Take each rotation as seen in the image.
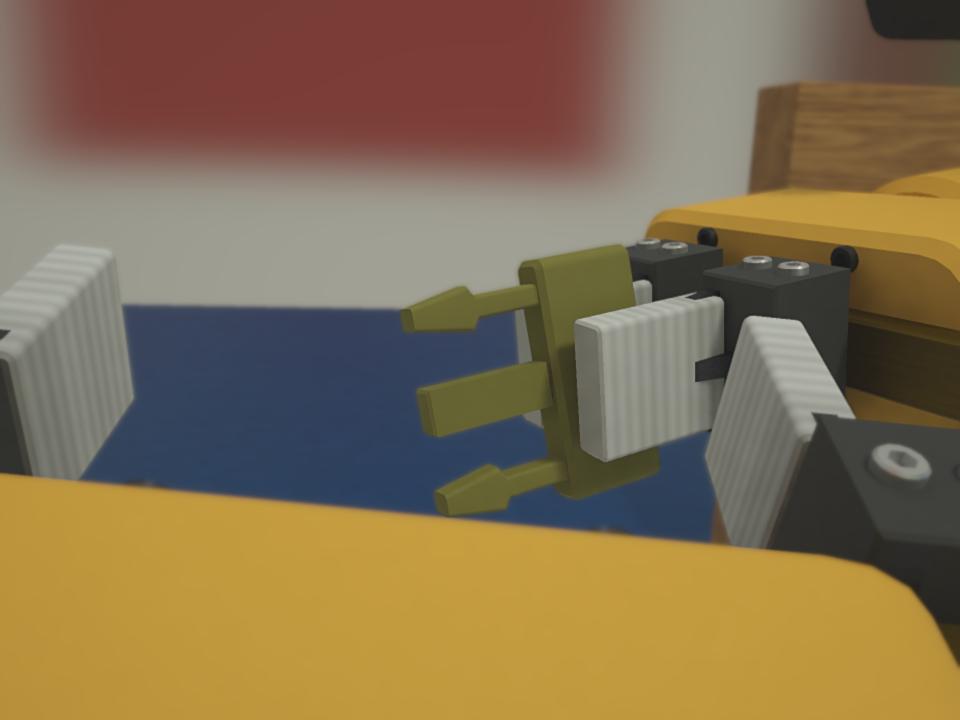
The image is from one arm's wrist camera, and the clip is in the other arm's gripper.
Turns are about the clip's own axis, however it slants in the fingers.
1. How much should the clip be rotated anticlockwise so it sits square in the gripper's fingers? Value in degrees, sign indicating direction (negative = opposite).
-11
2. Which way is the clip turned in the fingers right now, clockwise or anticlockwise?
anticlockwise
